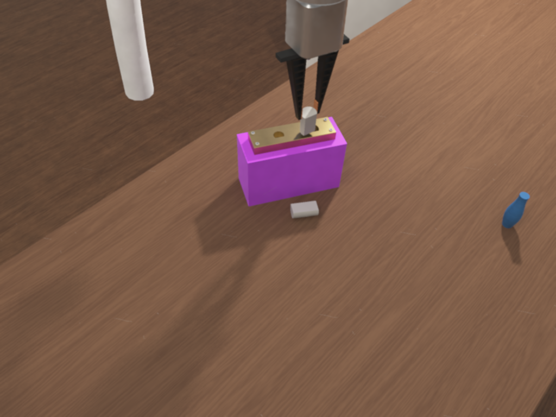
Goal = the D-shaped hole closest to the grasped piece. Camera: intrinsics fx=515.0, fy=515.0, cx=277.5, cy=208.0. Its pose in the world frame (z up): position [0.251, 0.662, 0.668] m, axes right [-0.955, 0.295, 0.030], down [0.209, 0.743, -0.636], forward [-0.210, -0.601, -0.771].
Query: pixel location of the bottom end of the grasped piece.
(307, 130)
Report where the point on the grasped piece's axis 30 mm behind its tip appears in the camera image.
(308, 115)
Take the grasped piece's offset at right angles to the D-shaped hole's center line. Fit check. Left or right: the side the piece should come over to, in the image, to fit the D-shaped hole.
Right
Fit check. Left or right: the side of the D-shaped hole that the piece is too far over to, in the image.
Left
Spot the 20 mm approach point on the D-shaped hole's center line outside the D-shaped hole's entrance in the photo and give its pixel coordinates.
(312, 117)
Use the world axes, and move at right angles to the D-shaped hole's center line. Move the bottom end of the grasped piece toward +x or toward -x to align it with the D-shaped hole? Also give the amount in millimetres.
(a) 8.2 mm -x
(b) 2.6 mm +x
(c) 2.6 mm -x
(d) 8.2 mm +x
a
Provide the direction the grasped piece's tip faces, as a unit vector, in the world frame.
[-0.08, -0.18, -0.98]
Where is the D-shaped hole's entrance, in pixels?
(311, 128)
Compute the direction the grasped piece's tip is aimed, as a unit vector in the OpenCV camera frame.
[0.00, 0.47, 0.88]
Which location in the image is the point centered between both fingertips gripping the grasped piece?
(307, 115)
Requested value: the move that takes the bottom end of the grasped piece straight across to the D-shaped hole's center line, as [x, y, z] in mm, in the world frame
[-8.2, -6.7, 0.0]
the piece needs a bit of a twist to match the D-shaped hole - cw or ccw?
cw
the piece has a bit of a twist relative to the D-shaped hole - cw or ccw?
ccw
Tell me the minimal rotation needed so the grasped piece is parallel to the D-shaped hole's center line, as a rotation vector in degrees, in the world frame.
[11, -5, 0]
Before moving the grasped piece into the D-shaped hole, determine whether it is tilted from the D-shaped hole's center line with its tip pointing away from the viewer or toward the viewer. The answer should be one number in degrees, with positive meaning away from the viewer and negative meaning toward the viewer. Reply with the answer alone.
11.6
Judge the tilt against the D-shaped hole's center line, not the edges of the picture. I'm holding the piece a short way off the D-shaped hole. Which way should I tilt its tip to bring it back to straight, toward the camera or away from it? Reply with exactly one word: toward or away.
toward
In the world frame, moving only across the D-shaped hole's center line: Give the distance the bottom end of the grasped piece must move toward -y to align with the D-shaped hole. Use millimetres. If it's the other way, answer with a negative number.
6.7
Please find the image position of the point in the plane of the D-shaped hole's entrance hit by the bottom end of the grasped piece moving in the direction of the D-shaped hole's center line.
(307, 133)
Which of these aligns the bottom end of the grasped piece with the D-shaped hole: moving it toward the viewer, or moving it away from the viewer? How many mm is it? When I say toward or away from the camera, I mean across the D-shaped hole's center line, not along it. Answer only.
away, 9.4 mm
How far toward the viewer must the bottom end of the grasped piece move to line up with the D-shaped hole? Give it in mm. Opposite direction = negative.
-9.4
